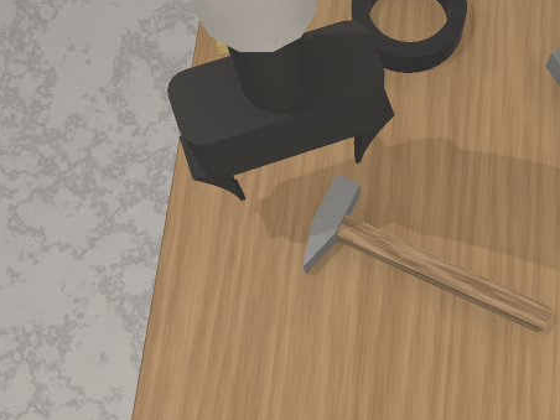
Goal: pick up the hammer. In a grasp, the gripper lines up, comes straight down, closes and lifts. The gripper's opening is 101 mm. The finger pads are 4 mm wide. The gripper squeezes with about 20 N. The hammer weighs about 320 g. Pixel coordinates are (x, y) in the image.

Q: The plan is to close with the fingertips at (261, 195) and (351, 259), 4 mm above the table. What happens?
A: It's held firmly, and lifts cleanly.
